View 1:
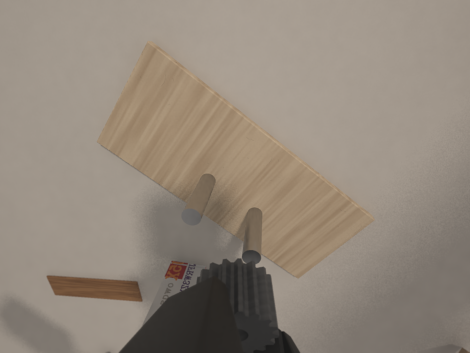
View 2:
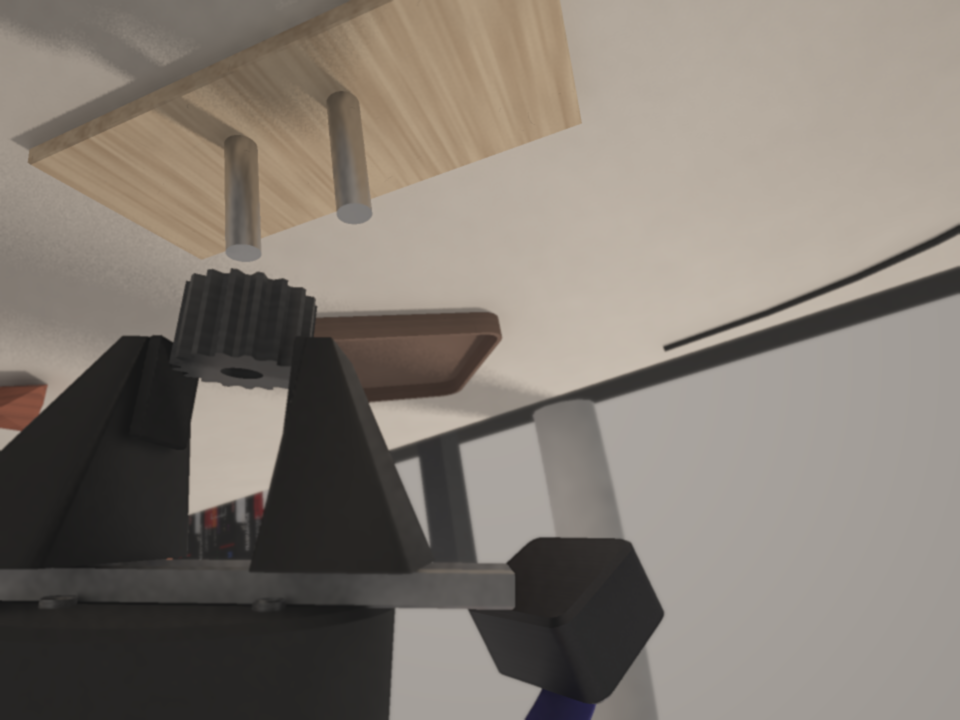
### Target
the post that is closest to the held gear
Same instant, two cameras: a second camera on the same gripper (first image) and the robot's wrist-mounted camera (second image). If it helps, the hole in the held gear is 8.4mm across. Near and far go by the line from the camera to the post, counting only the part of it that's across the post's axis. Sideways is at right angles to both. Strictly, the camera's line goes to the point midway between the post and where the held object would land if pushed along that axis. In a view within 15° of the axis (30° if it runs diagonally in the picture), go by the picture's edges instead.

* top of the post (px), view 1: [251, 257]
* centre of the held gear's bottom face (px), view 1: [234, 283]
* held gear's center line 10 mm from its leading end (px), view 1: [234, 310]
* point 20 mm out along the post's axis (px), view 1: [248, 299]
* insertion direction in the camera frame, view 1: [0.11, -0.43, 0.90]
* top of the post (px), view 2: [243, 253]
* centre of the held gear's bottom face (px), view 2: [254, 297]
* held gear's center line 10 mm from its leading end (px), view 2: [247, 339]
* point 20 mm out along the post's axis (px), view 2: [245, 330]
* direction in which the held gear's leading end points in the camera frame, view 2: [0.01, -0.95, 0.31]
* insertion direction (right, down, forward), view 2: [-0.17, -0.93, 0.32]
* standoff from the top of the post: 1.41 cm
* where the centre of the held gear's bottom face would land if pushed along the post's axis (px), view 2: [252, 242]
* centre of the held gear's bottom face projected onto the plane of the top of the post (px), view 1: [238, 255]
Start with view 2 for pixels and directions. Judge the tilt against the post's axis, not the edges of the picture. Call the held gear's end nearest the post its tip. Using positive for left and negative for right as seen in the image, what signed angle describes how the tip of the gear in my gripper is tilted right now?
-9°
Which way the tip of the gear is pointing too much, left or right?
It points too much to the right.
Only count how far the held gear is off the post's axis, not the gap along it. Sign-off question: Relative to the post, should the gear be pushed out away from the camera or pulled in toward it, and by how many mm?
Out away from the camera, 5.0 mm
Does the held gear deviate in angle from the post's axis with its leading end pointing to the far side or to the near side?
near side
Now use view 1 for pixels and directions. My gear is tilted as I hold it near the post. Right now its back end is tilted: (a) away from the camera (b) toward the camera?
a
